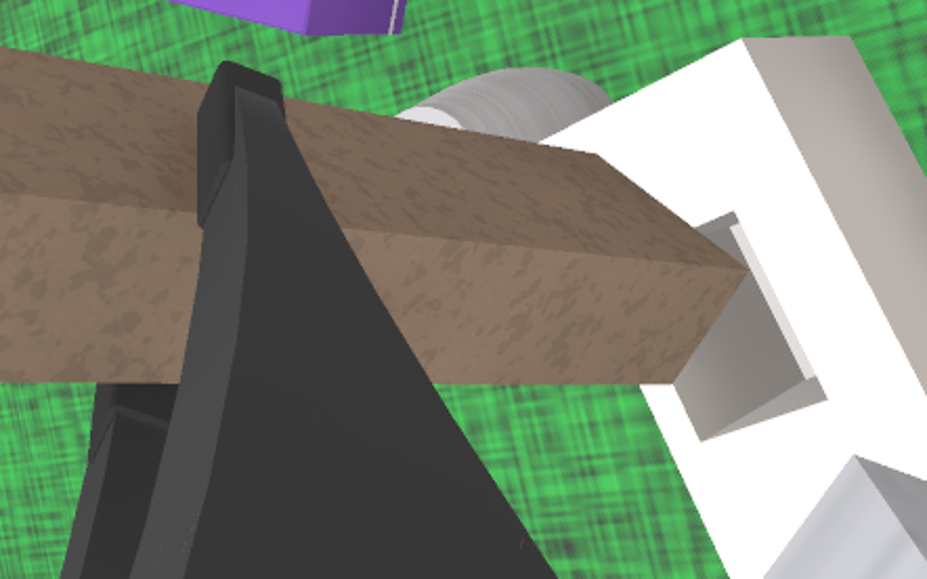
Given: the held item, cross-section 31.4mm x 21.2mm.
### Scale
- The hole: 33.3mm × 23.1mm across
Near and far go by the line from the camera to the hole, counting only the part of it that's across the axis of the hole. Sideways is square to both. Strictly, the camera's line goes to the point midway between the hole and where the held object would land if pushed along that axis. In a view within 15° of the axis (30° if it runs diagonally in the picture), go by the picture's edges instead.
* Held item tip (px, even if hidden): (637, 266)
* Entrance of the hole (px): (716, 327)
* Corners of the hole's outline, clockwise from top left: (614, 262), (733, 210), (828, 399), (700, 442)
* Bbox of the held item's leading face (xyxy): [543, 164, 742, 373]
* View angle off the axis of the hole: 22°
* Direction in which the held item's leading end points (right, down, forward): [0.77, 0.12, 0.63]
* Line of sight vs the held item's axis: 32°
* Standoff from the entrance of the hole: 27 mm
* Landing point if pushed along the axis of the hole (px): (702, 245)
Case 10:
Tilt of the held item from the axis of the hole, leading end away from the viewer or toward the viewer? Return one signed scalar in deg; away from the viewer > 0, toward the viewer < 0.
-5
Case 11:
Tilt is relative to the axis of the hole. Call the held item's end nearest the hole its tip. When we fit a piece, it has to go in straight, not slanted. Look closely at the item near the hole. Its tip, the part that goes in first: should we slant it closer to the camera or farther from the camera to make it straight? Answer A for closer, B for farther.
B
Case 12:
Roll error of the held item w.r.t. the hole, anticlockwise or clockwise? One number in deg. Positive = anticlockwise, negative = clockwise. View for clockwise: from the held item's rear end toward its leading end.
+32
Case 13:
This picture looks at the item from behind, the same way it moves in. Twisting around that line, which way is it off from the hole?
Counterclockwise.
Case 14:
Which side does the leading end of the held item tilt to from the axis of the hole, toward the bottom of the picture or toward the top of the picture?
Down
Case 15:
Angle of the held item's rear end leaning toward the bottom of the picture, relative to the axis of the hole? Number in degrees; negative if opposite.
-13
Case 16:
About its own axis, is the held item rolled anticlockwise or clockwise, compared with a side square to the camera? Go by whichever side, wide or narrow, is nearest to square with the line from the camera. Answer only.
Clockwise
